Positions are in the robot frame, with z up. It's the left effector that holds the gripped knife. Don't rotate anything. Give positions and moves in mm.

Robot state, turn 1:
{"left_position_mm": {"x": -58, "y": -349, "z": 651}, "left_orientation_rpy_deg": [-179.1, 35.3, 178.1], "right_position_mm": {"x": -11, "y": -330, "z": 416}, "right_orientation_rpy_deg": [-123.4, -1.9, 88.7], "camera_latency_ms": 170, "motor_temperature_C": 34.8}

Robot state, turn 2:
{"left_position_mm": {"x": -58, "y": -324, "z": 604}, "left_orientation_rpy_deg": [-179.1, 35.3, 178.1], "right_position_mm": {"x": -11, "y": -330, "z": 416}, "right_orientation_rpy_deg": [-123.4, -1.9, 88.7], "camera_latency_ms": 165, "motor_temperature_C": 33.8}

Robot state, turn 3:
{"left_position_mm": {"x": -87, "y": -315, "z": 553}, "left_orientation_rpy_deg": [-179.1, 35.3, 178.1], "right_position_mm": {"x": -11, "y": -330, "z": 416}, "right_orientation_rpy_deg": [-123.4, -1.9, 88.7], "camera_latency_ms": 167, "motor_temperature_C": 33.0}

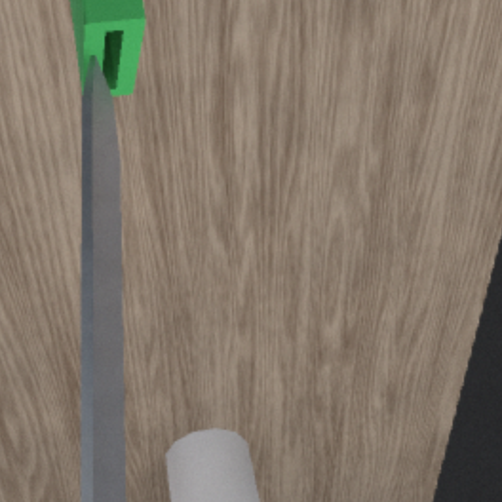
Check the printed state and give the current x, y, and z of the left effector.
{"x": -87, "y": -315, "z": 553}
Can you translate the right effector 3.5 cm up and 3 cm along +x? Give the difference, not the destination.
{"x": 30, "y": 0, "z": 35}
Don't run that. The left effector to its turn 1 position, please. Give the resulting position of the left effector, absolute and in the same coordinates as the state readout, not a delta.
{"x": -58, "y": -349, "z": 651}
